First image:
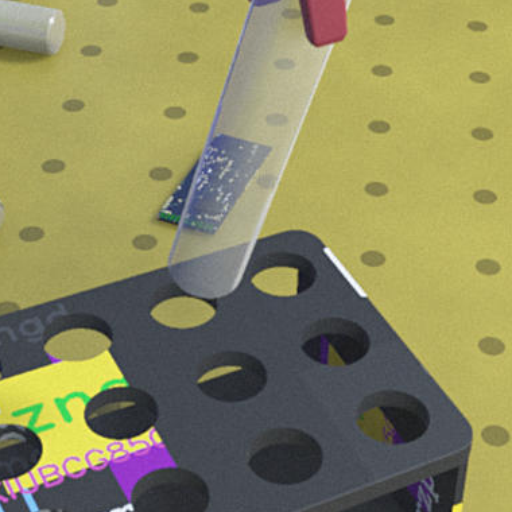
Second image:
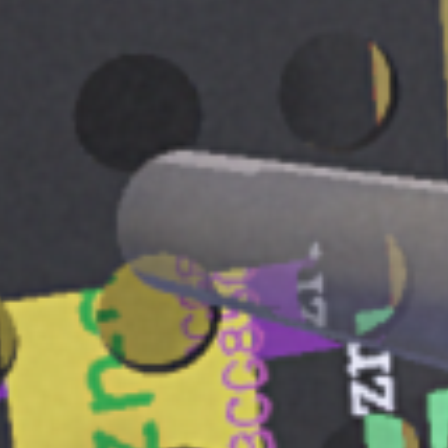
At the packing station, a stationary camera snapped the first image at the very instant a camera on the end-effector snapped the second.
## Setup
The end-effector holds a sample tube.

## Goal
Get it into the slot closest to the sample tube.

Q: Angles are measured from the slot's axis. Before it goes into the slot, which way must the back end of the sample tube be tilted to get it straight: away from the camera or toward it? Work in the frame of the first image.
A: The back end must be tilted 16° away from the camera.
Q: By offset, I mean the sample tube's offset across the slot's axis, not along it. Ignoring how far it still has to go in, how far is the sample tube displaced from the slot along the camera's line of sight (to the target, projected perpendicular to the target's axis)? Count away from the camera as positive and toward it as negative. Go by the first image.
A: -4 mm
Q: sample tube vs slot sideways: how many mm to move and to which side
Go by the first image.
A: 8 mm, right
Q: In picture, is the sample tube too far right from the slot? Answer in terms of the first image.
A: No
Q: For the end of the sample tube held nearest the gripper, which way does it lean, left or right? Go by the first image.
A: right
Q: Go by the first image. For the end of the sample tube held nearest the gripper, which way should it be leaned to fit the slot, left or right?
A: left
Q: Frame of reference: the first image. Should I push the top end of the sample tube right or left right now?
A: Left
